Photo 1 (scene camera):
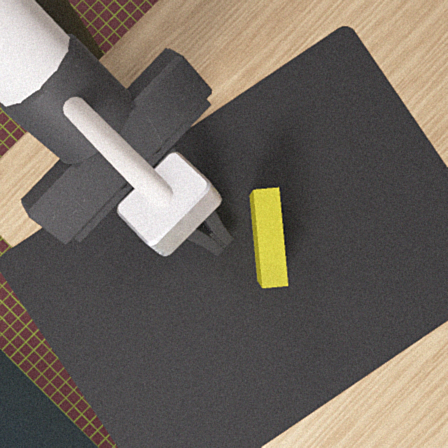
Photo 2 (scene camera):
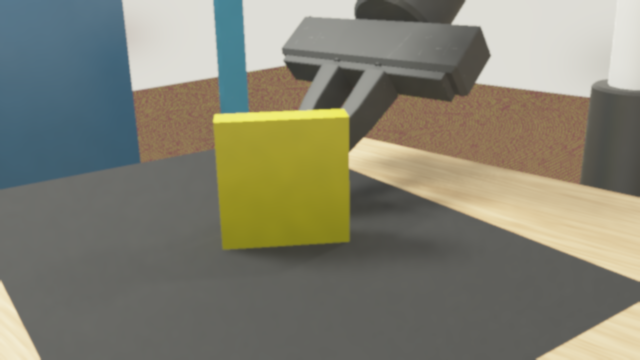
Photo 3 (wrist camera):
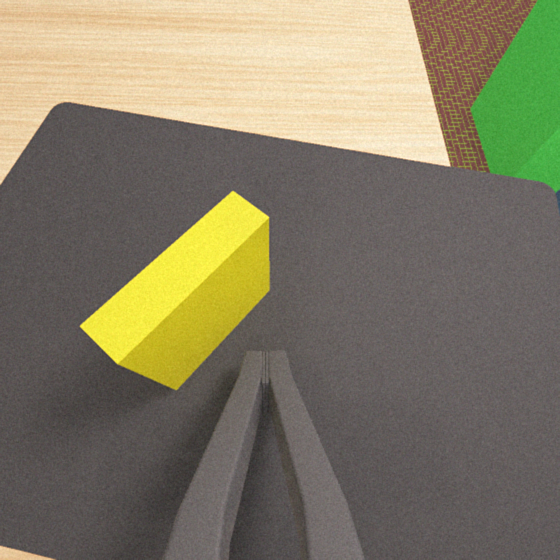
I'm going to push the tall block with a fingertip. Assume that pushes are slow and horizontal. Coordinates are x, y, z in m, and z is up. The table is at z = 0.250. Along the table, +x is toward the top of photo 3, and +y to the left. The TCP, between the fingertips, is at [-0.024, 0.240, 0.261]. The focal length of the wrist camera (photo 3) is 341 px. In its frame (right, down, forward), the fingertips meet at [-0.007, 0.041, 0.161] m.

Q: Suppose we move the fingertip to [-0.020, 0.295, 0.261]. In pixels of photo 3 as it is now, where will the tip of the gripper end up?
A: [148, 358]

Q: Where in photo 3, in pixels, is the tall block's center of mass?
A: [201, 303]

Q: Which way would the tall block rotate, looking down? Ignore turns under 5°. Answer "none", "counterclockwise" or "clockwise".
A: clockwise
